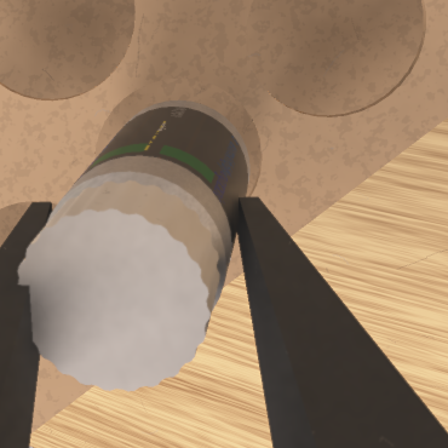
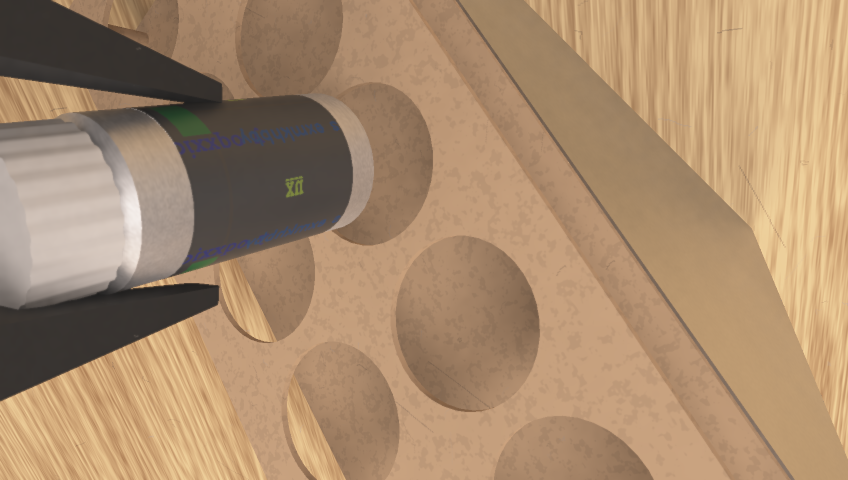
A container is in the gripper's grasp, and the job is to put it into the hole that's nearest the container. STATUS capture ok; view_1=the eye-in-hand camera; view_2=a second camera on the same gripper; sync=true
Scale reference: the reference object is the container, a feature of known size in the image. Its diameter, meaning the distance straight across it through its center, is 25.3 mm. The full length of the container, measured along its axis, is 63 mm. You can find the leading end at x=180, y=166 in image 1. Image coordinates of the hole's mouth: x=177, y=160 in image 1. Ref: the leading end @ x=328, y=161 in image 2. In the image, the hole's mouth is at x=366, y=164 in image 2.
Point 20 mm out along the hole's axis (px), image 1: x=183, y=190
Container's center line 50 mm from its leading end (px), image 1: x=130, y=263
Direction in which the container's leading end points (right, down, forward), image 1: [0.28, -0.31, 0.91]
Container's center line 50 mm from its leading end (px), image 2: x=80, y=206
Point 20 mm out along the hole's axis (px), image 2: x=293, y=157
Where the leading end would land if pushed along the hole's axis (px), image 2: x=360, y=164
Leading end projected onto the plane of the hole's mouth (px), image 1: x=177, y=153
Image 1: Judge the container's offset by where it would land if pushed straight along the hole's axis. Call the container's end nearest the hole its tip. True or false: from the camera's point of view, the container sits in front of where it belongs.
True
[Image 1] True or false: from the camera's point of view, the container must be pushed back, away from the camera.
True
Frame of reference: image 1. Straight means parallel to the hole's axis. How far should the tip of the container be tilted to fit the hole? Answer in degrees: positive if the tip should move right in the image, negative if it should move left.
-11°
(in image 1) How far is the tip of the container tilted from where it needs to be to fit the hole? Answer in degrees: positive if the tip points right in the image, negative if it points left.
+11°
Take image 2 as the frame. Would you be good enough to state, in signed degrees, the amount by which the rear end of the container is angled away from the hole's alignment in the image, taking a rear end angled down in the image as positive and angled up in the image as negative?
+11°
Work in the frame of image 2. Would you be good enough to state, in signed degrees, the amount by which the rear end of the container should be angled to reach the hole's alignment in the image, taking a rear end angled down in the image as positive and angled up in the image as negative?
-11°
